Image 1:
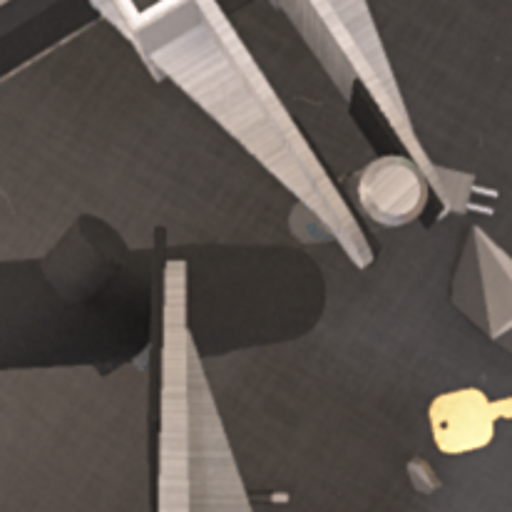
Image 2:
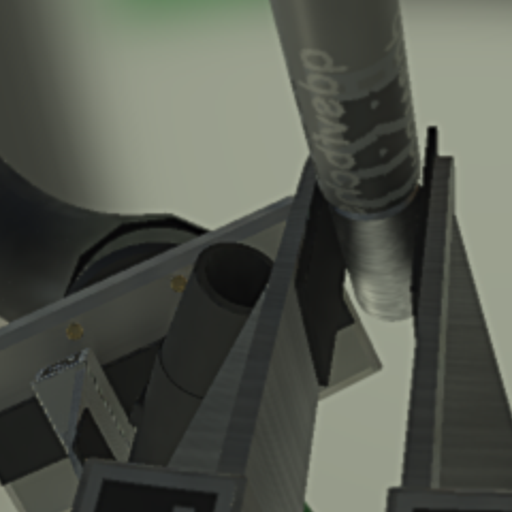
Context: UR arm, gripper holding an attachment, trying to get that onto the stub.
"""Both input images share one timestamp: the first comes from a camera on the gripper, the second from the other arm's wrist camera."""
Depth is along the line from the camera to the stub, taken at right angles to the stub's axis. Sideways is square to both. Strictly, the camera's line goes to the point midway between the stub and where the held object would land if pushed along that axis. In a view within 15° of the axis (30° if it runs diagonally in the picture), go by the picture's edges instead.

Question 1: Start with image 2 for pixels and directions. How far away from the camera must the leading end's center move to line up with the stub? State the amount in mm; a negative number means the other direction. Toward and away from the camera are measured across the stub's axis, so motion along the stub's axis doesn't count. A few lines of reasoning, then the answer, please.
Leading end at [241, 277], stub at [395, 292]
Gap along the axis ≈ 4.5 mm
Pushed straight on, it lands at [235, 263]
Its miss has a component of 79.3 px further from the camera
Scale that way ≈ 5.27 px/mm
Offset = 79.3 / 5.27 = 15.0 mm
Answer: -15.0
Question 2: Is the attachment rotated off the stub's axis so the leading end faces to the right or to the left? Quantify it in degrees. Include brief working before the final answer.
Leading end at [241, 277]
50 mm back along its center line: [172, 433]
If it were straight, that would be at [300, 397]
The difference has a component of 127.2 px to the left
At about 4.71 px/mm, that's 127.2 / 4.71 = 27.0 mm
Its back end leans asin(27.0 / 50) = 33° that way, so its leading end points to the right
Answer: 33° right
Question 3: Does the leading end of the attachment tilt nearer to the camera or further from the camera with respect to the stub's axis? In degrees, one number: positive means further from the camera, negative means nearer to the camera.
4
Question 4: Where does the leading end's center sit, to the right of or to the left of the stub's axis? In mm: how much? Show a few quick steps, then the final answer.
Leading end at [241, 277], stub at [395, 292]
Gap along the axis ≈ 4.5 mm
Pushed straight on, it lands at [235, 263]
Its miss has a component of 141.4 px to the left
Scale that way ≈ 6.23 px/mm
Offset = 141.4 / 6.23 = 22.7 mm
Answer: 22.7 mm left
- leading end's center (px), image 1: [283, 293]
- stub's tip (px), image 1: [395, 189]
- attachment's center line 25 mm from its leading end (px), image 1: [206, 299]
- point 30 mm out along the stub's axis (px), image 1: [433, 175]
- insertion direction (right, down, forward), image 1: [0.01, 0.10, 1.00]
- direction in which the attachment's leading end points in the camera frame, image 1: [0.55, 0.06, 0.83]
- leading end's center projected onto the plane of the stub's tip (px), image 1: [280, 292]
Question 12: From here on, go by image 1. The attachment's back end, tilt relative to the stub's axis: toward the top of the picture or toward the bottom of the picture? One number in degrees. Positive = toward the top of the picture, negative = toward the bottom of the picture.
-1
